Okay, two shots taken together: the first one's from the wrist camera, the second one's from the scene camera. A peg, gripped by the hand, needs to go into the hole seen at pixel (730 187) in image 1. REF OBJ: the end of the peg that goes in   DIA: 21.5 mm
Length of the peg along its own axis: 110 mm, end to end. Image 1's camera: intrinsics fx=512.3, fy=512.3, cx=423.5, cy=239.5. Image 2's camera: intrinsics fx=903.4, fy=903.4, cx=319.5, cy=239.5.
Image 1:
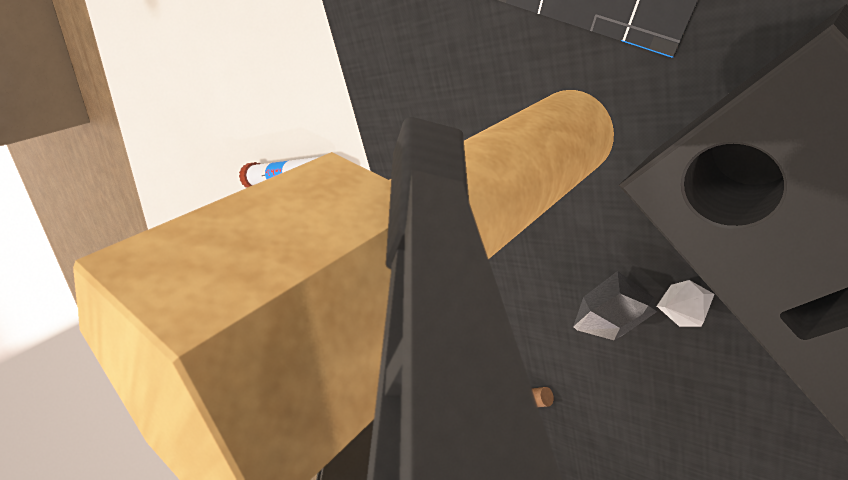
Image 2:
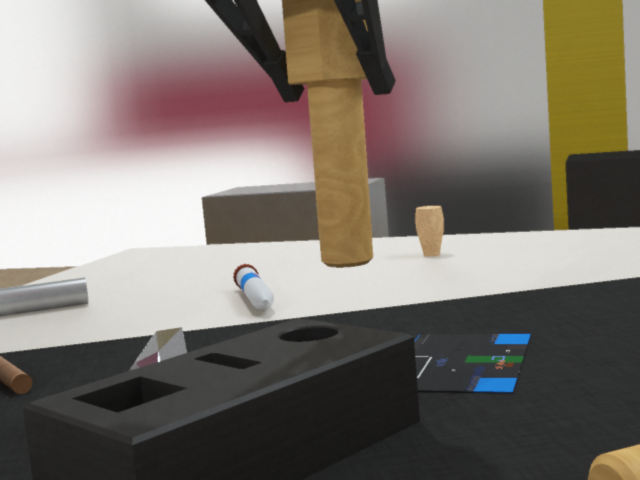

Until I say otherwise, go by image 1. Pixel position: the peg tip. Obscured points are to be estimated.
[574, 131]
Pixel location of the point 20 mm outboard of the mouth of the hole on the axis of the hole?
[710, 218]
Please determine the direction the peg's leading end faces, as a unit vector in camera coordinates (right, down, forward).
[0.62, -0.43, 0.66]
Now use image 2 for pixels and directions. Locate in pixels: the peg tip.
[347, 263]
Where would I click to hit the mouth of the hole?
[308, 333]
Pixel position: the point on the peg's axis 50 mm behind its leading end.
[338, 140]
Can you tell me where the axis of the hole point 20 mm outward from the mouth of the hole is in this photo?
[304, 280]
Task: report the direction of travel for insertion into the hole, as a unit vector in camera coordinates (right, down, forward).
[0.09, 0.99, 0.14]
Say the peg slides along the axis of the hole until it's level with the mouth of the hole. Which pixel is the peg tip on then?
[351, 309]
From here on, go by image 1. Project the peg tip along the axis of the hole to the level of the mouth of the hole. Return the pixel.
[604, 110]
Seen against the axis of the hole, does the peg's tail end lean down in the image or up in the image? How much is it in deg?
up, 1°
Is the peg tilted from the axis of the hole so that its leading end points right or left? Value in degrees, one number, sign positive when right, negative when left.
0
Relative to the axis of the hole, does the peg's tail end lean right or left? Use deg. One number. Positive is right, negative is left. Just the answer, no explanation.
0
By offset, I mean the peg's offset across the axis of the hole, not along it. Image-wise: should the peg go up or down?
Down
